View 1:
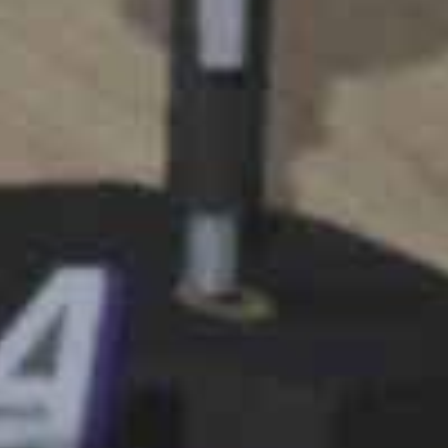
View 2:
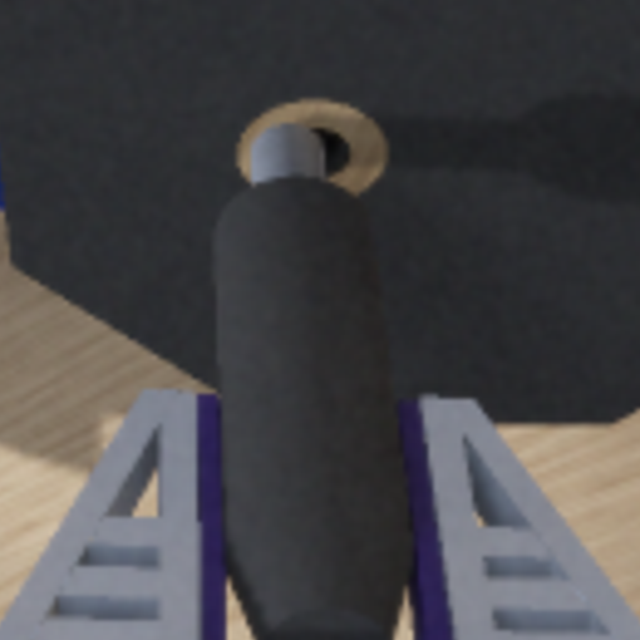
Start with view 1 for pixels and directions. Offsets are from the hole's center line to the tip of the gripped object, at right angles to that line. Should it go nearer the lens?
No
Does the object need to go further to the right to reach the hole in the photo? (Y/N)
Y
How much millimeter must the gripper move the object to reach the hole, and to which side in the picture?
1.8 mm to the right
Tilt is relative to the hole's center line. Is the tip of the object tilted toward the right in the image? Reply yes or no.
yes
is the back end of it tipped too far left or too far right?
left
